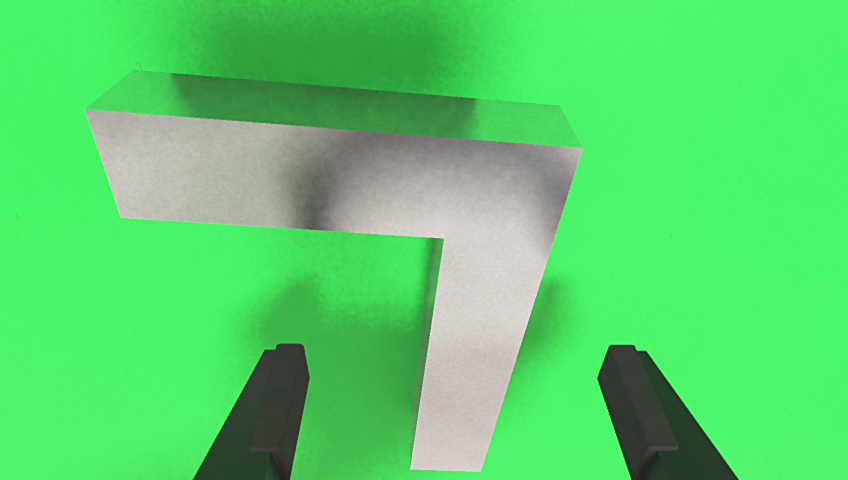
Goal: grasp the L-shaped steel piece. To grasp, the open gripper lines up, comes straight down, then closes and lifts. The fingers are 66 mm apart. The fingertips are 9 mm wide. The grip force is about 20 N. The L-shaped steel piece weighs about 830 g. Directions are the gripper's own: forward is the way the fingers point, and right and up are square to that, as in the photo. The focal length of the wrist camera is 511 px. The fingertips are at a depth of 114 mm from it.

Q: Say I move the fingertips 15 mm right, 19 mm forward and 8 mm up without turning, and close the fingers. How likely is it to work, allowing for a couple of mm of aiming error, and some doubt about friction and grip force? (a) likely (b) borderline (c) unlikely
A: b

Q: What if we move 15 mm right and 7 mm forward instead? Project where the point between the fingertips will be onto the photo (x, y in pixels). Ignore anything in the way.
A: [517, 335]
